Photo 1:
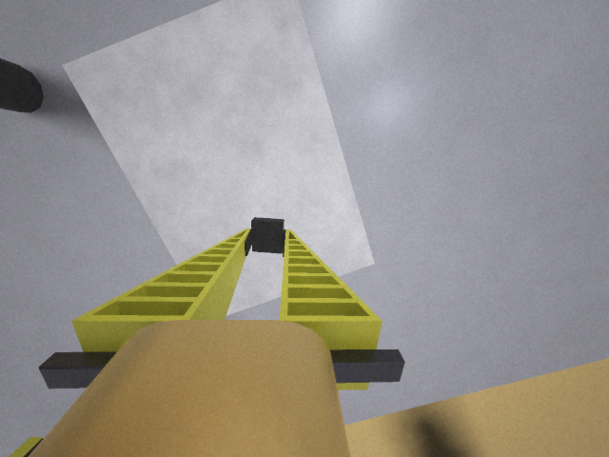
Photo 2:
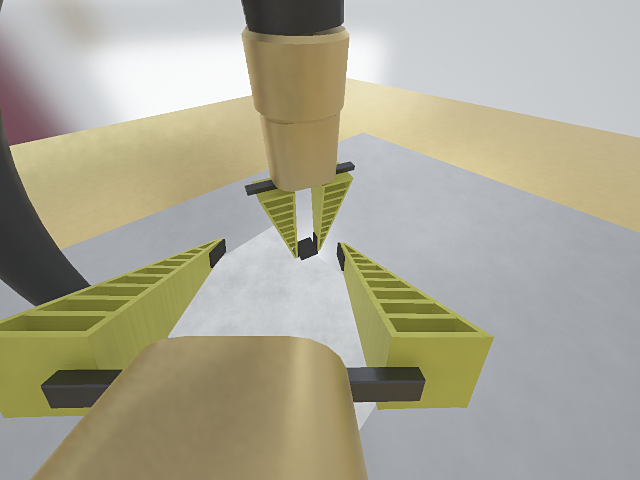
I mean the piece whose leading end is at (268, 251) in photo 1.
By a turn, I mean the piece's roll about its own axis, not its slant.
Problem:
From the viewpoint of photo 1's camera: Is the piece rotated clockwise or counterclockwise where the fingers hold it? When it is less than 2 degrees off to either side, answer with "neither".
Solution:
clockwise
